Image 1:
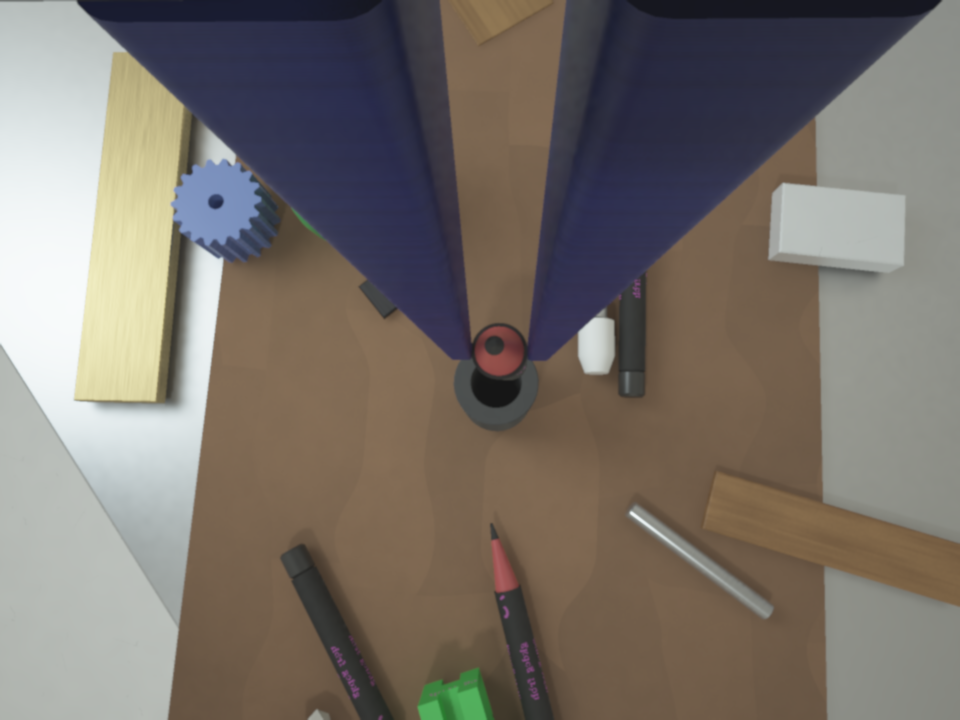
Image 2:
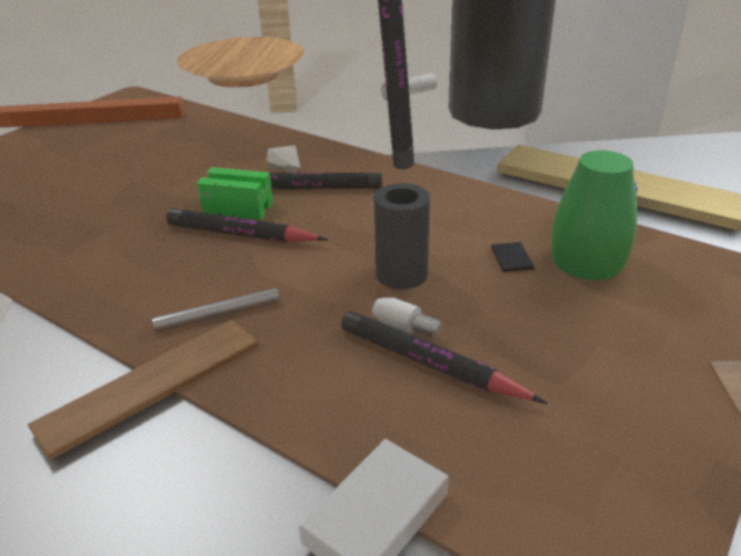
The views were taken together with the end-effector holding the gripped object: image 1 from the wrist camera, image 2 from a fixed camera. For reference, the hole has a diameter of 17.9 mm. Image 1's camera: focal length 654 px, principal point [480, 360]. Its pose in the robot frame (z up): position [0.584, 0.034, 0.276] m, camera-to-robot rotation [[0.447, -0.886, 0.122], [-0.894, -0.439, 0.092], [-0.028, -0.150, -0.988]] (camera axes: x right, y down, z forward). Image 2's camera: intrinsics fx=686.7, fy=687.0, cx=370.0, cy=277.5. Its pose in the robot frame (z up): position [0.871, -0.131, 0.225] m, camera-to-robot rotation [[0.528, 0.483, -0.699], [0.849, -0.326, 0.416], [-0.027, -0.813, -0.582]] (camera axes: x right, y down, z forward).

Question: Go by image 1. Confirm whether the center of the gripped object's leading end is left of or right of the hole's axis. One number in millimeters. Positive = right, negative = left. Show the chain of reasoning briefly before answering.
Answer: Lower end at [509, 362], hole at [496, 382]
Gap along the axis ≈ 20.1 mm
Pushed straight in, it lands at [508, 371]
Its miss has a component of 12.8 px right
Scale that way ≈ 2.88 px/mm
Offset = 12.8 / 2.88 = 4.4 mm
So: +4.4

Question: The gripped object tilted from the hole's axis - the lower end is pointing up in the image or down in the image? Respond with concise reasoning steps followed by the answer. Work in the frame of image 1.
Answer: Lower end at [509, 362]
50 mm back along its center line: [504, 357]
If it were straight, that would be at [513, 332]
The difference has a component of 24.0 px down in the image
At about 4.07 px/mm, that's 24.0 / 4.07 = 5.9 mm
Its top leans asin(5.9 / 50) = 7° that way, so its lower end points up in the image
So: up

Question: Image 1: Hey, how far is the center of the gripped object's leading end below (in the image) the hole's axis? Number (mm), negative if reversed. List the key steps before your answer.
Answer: Lower end at [509, 362], hole at [496, 382]
Gap along the axis ≈ 20.1 mm
Pushed straight in, it lands at [508, 371]
Its miss has a component of 11.0 px up in the image
Scale that way ≈ 2.85 px/mm
Offset = 11.0 / 2.85 = 3.9 mm
So: -3.9

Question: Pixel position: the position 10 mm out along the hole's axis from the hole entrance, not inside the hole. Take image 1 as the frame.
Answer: [496, 378]

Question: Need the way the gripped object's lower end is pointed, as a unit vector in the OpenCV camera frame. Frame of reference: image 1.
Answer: [0.07, 0.03, 1.00]

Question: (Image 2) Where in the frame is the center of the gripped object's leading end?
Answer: [404, 166]

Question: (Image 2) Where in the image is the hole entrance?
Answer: [401, 196]

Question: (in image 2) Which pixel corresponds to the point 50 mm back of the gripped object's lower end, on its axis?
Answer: [395, 64]

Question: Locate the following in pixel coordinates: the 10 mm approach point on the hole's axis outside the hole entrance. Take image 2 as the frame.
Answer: [401, 179]

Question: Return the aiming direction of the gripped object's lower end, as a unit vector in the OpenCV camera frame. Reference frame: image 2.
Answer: [0.11, 0.86, 0.50]

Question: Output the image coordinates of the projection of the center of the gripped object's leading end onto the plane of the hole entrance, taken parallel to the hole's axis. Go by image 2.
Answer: [404, 201]

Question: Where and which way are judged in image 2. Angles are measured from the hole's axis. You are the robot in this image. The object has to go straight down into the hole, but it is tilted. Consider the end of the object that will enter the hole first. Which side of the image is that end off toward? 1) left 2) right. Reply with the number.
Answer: 2

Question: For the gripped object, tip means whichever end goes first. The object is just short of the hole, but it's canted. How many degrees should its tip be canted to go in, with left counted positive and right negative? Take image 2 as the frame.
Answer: +5°
